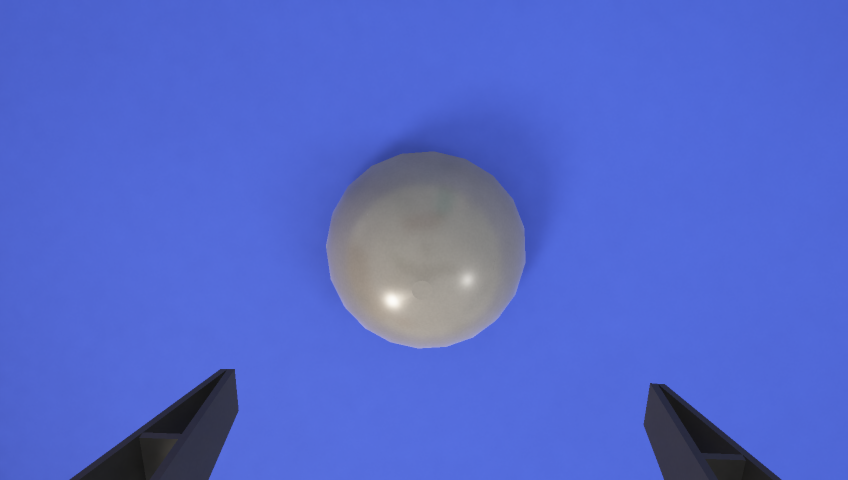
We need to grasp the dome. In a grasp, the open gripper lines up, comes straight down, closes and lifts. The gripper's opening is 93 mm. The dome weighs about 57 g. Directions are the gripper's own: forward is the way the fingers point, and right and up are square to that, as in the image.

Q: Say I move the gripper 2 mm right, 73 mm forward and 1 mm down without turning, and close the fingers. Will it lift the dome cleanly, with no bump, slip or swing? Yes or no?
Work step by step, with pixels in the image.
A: Open fingertips: [309, 268] and [591, 277]
Their height above the table: 23 mm
Way in: clear.
The fingers overlap it by 13 mm from their tips.
They meet a corner or a slope.
That's too steep for friction to hold.
Answer: No
